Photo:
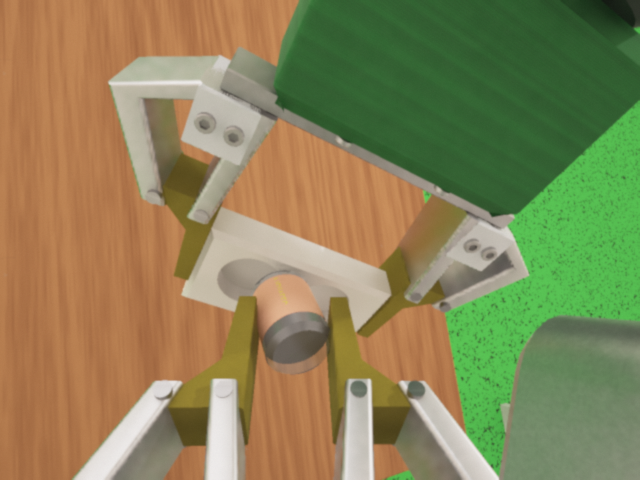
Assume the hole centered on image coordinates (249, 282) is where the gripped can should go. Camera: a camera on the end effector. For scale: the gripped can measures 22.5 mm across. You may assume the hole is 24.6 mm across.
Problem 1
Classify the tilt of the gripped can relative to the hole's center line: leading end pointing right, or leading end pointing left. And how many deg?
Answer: Left, 14.4°

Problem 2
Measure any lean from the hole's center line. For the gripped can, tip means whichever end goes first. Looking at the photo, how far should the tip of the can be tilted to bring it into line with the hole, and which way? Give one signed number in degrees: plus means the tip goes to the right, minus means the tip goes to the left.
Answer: 14.4°

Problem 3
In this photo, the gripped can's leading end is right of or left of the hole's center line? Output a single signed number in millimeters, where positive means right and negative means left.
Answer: +11.5

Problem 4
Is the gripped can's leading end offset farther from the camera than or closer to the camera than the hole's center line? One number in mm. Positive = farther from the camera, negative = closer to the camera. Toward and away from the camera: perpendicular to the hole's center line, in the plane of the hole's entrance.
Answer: +0.8

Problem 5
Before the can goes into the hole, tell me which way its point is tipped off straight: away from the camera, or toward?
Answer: Away

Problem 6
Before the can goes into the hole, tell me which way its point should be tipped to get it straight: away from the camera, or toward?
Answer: Toward

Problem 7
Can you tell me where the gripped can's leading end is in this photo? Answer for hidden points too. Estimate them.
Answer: (278, 291)

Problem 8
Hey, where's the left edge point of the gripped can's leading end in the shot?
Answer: (254, 293)

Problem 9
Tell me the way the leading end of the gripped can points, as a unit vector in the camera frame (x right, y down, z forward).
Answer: [-0.30, -0.48, 0.82]

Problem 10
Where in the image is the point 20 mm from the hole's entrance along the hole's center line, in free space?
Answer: (243, 323)

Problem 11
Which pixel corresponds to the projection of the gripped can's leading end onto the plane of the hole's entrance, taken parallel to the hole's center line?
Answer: (279, 286)

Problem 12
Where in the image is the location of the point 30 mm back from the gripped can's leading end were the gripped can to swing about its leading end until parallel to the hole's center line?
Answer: (274, 360)

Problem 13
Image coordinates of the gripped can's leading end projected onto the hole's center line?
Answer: (248, 287)
